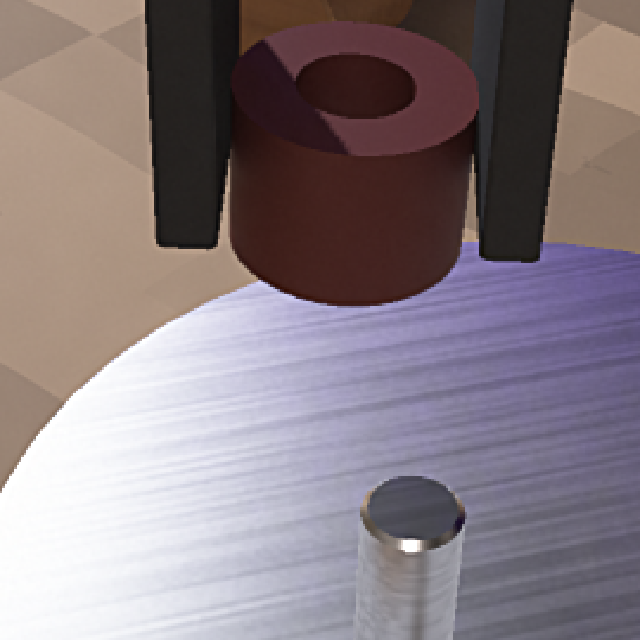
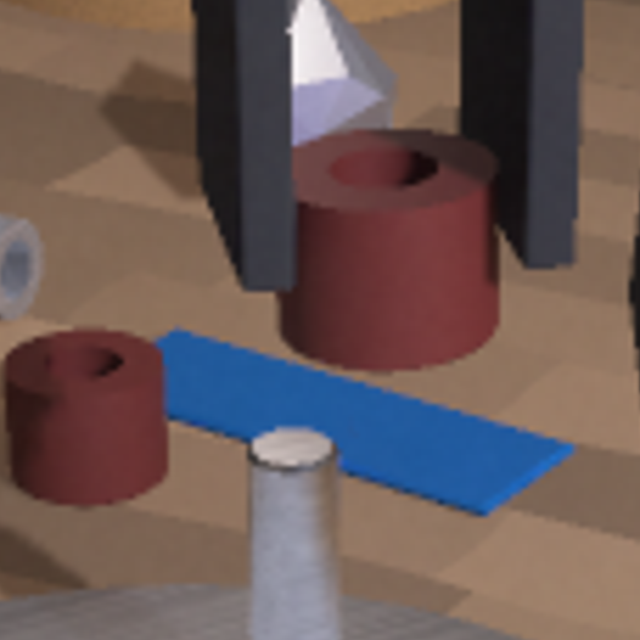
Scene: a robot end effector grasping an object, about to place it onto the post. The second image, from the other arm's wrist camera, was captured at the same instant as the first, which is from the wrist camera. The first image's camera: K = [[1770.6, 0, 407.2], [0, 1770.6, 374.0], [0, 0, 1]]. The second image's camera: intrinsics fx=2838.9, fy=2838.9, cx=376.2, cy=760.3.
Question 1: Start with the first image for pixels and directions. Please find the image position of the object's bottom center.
(345, 236)
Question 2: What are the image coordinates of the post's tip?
(413, 507)
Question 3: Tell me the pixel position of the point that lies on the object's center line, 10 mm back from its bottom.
(354, 116)
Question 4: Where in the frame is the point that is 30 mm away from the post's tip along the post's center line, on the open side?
(440, 157)
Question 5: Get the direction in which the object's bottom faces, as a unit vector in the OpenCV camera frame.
[-0.08, 0.75, 0.66]
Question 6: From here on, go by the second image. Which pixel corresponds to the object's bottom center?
(388, 326)
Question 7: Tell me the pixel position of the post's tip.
(292, 446)
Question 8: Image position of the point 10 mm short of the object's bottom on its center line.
(384, 200)
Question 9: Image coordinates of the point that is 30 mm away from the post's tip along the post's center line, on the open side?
(284, 86)
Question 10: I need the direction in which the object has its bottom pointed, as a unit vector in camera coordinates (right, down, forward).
[0.03, 0.84, 0.54]
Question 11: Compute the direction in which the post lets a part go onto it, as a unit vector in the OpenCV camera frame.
[0.00, 0.84, 0.54]
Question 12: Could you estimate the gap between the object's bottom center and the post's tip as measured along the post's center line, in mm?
15.1
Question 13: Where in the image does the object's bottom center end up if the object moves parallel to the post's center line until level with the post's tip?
(388, 506)
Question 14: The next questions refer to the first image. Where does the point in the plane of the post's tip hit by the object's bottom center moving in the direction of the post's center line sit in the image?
(339, 395)
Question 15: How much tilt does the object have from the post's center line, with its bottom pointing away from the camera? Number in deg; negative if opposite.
0
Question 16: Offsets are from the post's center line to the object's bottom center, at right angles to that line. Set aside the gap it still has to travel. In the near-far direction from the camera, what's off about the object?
It's too far from the camera.
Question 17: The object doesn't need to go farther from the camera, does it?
No, it doesn't.
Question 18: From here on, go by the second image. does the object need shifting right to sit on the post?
no
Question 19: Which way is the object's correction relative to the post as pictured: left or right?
Left
